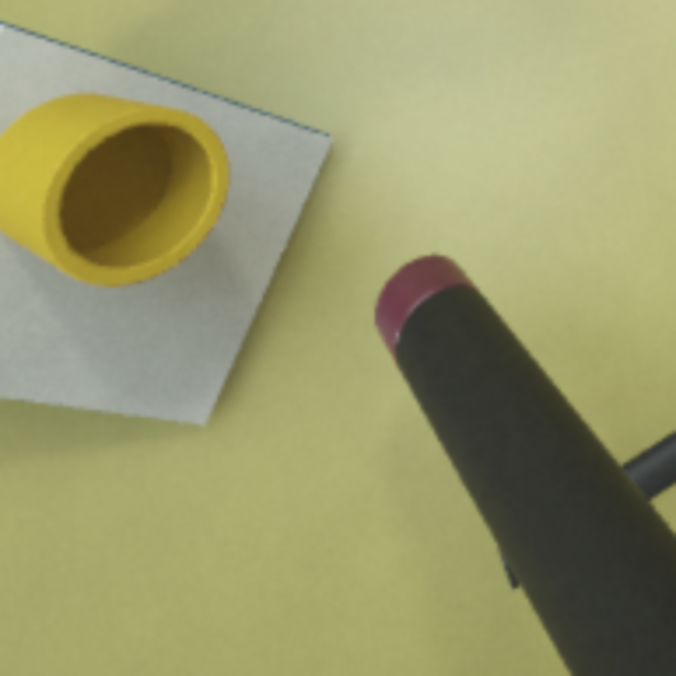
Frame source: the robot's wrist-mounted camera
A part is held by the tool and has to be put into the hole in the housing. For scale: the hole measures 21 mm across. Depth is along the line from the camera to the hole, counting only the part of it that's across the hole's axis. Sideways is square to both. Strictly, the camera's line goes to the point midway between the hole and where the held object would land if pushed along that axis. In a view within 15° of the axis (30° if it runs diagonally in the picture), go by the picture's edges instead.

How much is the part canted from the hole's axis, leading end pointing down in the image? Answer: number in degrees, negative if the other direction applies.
-15

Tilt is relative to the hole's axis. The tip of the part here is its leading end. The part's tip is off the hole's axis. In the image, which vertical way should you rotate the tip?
Down

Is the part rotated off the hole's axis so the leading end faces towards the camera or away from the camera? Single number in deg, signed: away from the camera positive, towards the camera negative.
+6

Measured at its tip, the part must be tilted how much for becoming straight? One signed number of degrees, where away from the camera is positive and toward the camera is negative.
-6°

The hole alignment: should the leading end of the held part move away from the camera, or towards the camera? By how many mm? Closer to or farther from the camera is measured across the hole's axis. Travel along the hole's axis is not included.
39.1 mm towards

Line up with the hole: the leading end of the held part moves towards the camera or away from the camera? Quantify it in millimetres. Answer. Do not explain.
39.1 mm towards
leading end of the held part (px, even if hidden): [420, 299]
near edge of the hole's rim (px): [75, 169]
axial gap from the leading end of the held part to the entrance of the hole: 24.8 mm
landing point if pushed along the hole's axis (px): [349, 272]
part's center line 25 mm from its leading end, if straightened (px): [508, 332]
